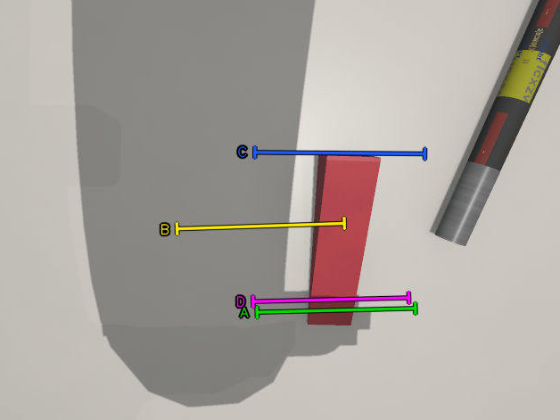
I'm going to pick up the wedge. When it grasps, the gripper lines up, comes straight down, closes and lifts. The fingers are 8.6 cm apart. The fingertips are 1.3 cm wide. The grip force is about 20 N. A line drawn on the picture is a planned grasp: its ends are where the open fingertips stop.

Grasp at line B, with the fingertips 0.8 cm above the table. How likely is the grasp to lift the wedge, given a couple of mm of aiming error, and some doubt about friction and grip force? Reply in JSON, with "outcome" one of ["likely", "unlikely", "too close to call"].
{"outcome": "unlikely"}
